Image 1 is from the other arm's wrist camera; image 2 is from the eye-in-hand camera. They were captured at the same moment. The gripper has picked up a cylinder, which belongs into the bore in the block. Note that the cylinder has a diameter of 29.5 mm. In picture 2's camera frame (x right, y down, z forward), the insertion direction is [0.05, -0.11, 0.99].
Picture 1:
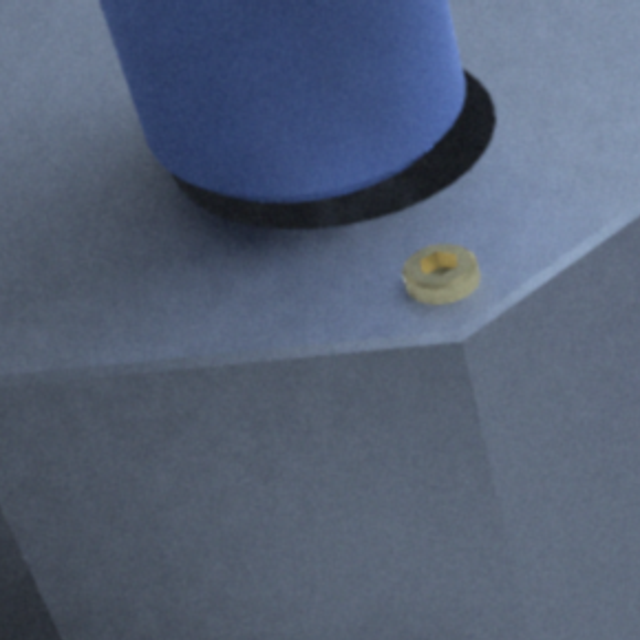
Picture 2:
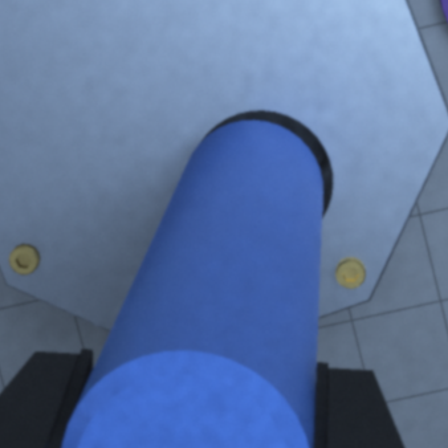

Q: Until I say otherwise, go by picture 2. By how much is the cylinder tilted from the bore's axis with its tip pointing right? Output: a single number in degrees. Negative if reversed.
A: 0.0
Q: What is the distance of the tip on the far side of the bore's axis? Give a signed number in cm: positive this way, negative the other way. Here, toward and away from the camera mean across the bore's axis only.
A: 0.11
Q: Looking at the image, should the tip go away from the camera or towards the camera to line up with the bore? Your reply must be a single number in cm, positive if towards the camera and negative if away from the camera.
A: 0.11
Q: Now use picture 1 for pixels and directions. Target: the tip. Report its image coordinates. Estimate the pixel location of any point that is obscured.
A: (311, 123)
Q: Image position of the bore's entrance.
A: (333, 133)
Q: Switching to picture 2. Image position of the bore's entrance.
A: (261, 181)
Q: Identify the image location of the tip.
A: (253, 186)
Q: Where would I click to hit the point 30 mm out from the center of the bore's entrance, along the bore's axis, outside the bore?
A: (251, 225)
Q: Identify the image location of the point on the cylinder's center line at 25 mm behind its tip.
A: (244, 223)
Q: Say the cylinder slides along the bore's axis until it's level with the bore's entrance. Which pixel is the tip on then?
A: (253, 184)
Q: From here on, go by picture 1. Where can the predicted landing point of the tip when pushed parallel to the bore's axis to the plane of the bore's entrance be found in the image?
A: (314, 136)
